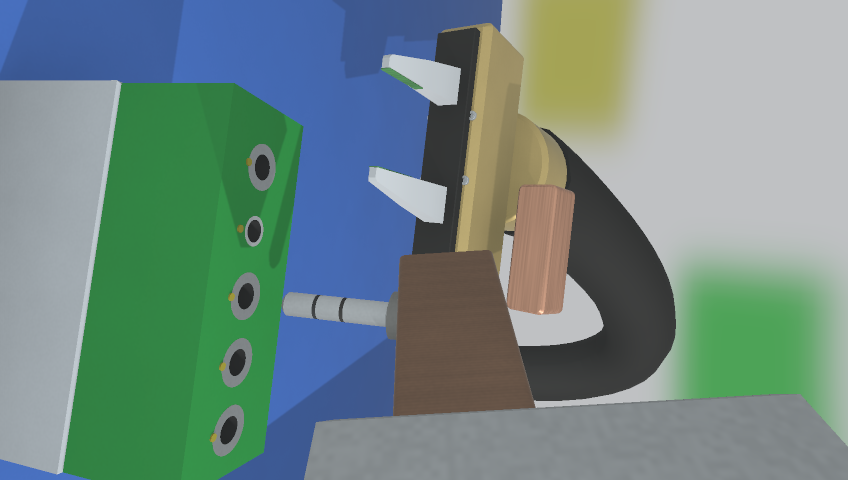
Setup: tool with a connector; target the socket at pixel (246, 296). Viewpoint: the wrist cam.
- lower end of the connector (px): (285, 303)
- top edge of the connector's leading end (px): (287, 295)
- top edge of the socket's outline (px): (248, 283)
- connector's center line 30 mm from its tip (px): (392, 315)
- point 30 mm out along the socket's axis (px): (354, 310)
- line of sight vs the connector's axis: 63 degrees
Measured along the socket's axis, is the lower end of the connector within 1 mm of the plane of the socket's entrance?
no
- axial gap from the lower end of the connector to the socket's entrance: 7 mm
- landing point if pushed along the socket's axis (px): (264, 300)
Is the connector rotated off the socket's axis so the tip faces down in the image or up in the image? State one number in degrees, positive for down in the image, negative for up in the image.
1
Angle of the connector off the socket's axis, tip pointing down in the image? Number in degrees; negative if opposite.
1
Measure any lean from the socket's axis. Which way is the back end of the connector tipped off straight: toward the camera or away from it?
The back end is tipped away from the camera.
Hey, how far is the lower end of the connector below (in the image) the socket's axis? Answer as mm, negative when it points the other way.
1
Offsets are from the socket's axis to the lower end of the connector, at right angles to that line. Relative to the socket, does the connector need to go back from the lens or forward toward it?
Forward toward the lens, 9 mm.
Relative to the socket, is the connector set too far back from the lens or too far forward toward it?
Too far back from the lens, 9 mm.
